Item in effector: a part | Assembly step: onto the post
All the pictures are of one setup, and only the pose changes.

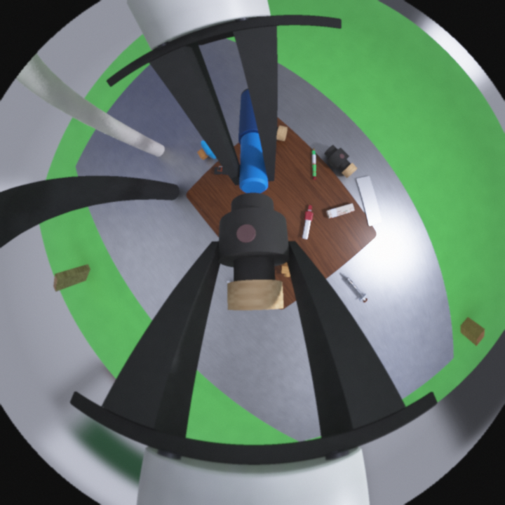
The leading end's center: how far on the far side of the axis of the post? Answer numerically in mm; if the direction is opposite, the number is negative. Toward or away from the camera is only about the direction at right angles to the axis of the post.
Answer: 2.2
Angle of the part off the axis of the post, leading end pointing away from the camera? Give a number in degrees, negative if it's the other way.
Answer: 3
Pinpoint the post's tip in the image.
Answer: (253, 188)

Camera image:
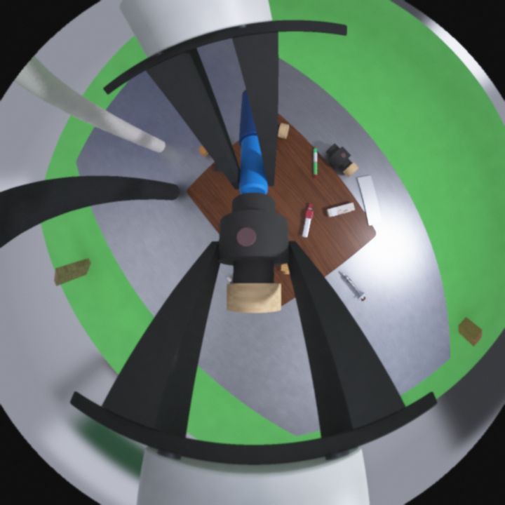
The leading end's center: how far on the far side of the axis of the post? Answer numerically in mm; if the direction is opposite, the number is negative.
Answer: -4.1
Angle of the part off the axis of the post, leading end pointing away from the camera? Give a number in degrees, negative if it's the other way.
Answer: 0
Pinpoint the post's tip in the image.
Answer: (253, 193)
